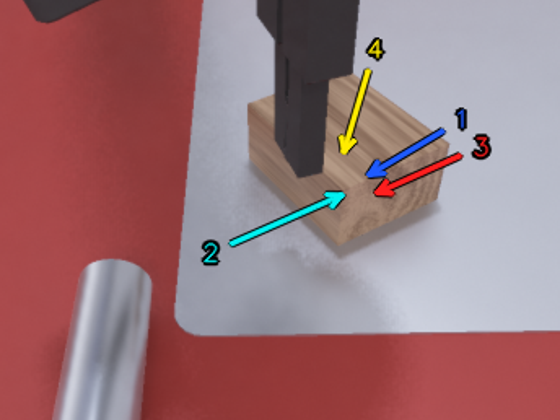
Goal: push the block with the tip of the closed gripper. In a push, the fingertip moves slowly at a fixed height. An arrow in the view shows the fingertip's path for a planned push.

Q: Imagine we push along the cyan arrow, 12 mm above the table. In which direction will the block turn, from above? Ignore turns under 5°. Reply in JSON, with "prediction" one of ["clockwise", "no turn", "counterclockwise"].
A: {"prediction": "counterclockwise"}
